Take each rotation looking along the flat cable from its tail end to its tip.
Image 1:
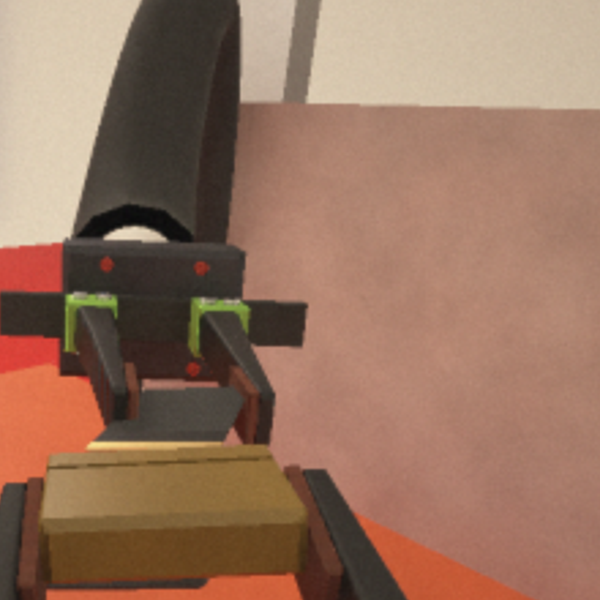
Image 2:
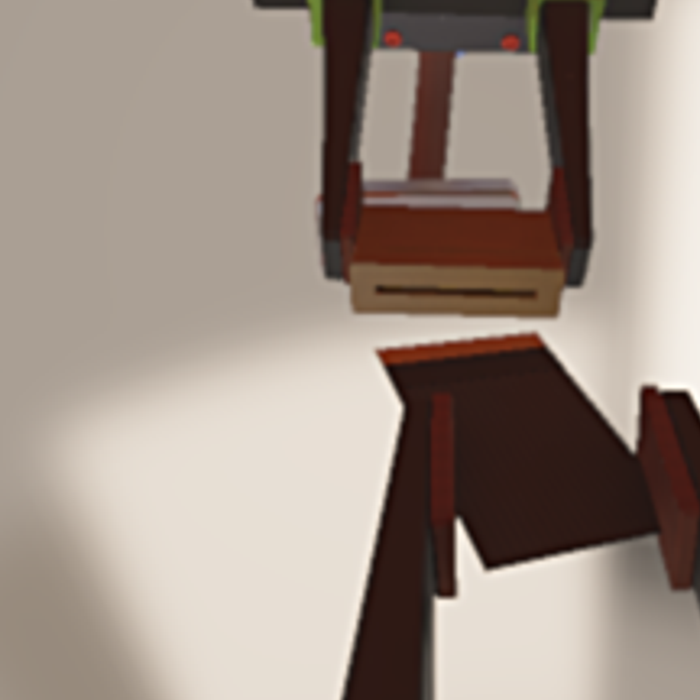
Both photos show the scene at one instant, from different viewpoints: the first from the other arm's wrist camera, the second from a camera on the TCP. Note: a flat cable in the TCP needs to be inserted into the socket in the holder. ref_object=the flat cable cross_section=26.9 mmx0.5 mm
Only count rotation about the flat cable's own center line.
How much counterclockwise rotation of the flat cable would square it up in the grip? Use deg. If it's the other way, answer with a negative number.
10.8
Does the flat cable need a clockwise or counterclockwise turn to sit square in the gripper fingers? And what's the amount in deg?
10.8° counterclockwise
